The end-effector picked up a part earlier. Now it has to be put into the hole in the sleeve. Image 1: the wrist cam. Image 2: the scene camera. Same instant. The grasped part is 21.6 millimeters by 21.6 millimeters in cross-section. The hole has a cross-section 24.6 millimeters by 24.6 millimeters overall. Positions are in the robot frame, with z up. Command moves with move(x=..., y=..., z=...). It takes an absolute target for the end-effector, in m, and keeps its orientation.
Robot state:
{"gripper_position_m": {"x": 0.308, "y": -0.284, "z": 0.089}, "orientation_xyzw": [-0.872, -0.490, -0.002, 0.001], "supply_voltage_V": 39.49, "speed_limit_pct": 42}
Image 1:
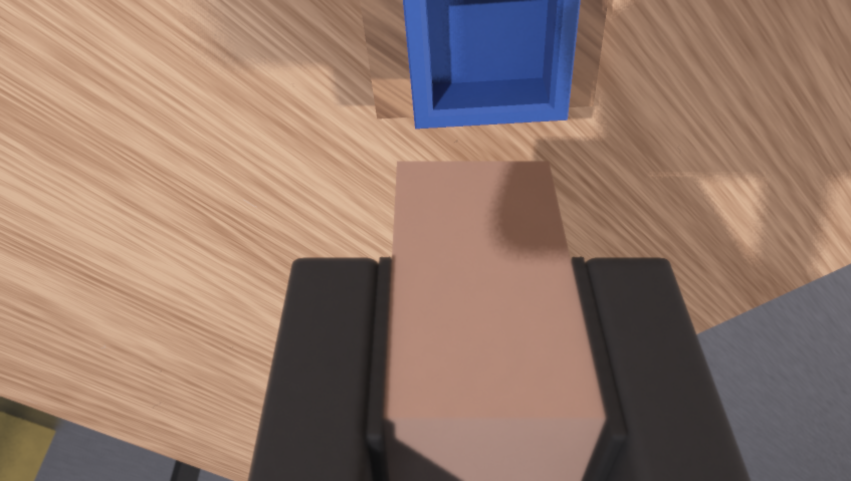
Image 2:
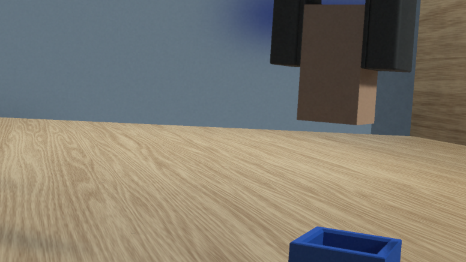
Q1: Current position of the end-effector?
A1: {"x": 0.308, "y": -0.284, "z": 0.089}

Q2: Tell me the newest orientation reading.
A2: [-0.872, -0.490, -0.002, 0.001]
